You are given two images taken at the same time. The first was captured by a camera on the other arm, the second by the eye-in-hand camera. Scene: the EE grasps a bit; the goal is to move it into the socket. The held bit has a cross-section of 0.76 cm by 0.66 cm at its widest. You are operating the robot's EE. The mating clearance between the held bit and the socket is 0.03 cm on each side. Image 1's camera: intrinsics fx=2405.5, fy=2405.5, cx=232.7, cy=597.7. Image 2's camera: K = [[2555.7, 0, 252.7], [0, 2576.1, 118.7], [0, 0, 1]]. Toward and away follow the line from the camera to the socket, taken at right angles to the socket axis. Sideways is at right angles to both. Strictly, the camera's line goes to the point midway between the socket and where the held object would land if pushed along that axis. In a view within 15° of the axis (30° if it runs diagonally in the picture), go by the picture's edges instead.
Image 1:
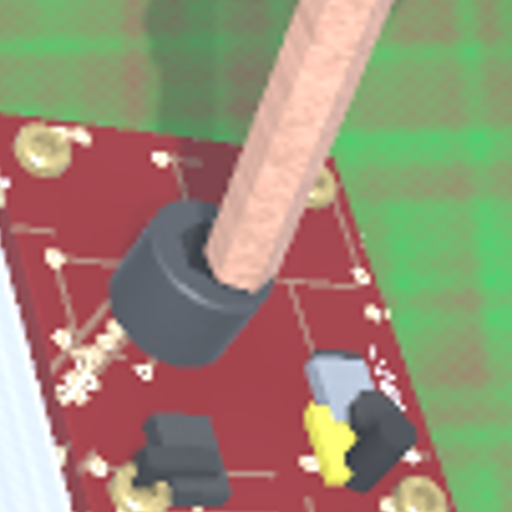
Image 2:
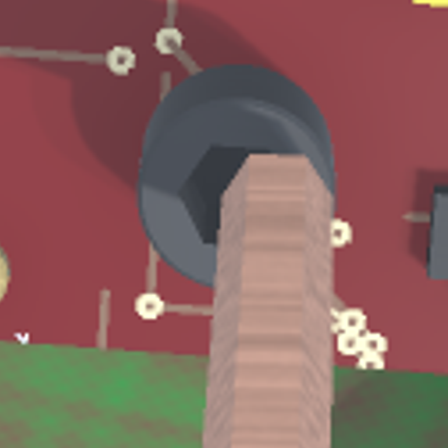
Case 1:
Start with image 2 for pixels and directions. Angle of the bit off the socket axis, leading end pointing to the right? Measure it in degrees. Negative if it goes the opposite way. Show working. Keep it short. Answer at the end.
Leading end at [277, 193]
20 mm back along its center line: [270, 358]
If it were straight, that would be at [280, 287]
The difference has a component of 10.2 px to the left
At about 16.11 px/mm, that's 10.2 / 16.11 = 0.6 mm
Its back end leans asin(0.6 / 20) = 2° that way, so its leading end points to the right
So: 2
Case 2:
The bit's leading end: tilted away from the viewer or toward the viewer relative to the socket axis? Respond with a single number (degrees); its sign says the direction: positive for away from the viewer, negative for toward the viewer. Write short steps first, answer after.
If it were straight, the bit would be seen about 17° from end-on
It's seen about 31° from end-on
Its back end leans 31 - 17 = 14° away from the viewer, so its leading end points toward the viewer
So: -14
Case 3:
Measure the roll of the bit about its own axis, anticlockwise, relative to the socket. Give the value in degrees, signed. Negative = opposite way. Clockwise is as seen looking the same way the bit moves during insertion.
5
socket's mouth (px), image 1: [214, 253]
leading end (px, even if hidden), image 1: [239, 264]
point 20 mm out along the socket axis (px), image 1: [312, 126]
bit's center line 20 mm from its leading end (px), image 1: [292, 133]
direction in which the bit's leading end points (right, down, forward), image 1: [-0.24, 0.49, 0.83]
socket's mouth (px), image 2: [236, 197]
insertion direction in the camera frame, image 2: [0.00, -0.26, 0.97]
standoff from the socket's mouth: 2.0 mm
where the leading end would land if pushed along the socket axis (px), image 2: [277, 185]
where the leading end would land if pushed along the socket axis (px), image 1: [230, 276]
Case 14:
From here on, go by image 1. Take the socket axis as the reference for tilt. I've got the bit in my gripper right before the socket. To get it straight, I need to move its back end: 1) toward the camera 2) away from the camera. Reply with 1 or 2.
2
